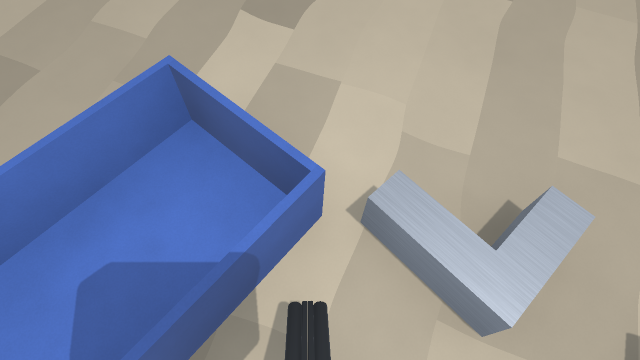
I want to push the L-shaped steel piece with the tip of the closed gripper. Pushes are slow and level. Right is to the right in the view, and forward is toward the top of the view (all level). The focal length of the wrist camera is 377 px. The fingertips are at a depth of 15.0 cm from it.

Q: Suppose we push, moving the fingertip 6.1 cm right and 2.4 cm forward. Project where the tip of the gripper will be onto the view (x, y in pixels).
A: [449, 258]

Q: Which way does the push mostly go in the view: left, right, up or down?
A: right

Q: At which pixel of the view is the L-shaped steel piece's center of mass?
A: [474, 248]

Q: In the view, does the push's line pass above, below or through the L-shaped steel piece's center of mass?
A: Through it

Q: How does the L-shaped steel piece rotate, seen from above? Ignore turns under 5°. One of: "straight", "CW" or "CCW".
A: straight

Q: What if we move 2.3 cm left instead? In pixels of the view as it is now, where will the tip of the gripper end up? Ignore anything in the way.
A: [249, 316]
